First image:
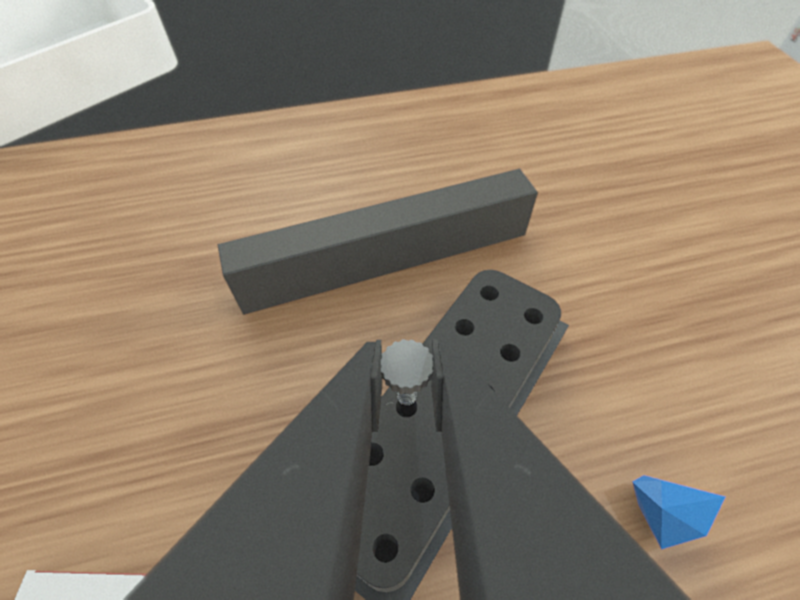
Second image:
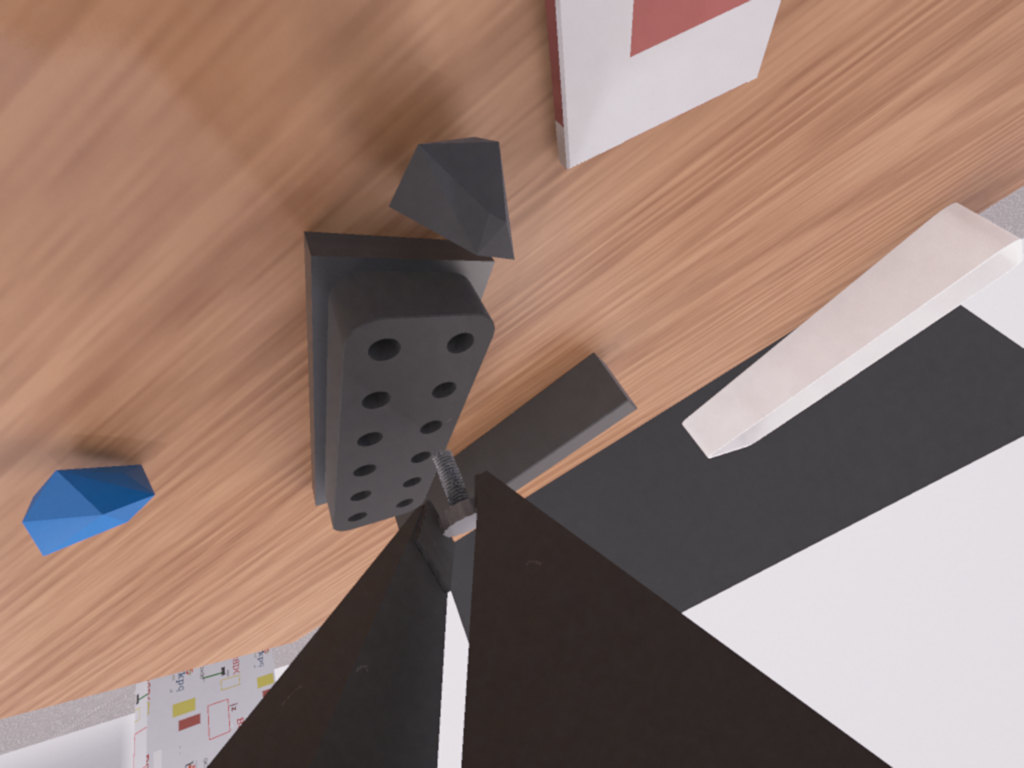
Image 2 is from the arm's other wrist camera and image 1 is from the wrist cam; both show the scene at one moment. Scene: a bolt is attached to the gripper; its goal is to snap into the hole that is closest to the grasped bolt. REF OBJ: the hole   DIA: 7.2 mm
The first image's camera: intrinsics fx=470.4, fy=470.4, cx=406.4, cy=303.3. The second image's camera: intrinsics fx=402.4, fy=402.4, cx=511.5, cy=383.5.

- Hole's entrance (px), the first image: (406, 407)
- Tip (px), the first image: (406, 395)
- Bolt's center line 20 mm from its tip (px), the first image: (406, 366)
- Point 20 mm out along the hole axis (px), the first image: (406, 379)
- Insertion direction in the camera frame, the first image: [0.00, 0.57, 0.82]
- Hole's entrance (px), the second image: (431, 427)
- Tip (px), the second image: (441, 454)
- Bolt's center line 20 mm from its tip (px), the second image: (466, 517)
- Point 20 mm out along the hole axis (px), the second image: (454, 485)
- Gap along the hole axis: 10.1 mm
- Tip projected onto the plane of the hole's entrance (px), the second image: (430, 426)
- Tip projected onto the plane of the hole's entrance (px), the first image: (406, 408)

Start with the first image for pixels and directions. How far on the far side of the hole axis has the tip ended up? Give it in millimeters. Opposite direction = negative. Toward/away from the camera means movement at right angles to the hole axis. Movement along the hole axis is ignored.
-0.6
